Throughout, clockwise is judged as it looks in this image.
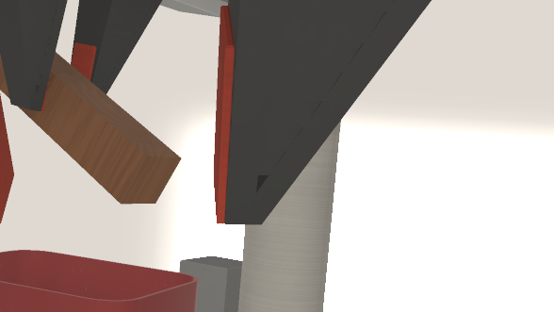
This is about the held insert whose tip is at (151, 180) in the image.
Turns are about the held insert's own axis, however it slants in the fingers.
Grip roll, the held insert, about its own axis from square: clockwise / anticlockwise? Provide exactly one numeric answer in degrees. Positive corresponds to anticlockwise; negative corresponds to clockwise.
-0.6
